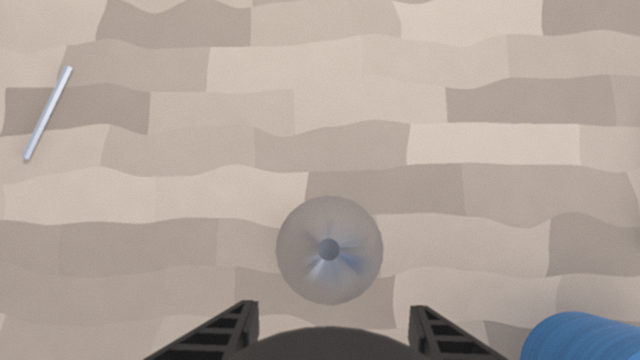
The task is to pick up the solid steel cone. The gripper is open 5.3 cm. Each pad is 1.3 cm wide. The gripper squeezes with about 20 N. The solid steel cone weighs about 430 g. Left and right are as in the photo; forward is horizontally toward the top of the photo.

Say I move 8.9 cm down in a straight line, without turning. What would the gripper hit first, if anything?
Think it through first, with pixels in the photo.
Path of the gripper's tip: [333, 319] to [333, 291]
Height above the table: 13.3 cm to 4.4 cm
Nothing is in the way.
Answer: Nothing
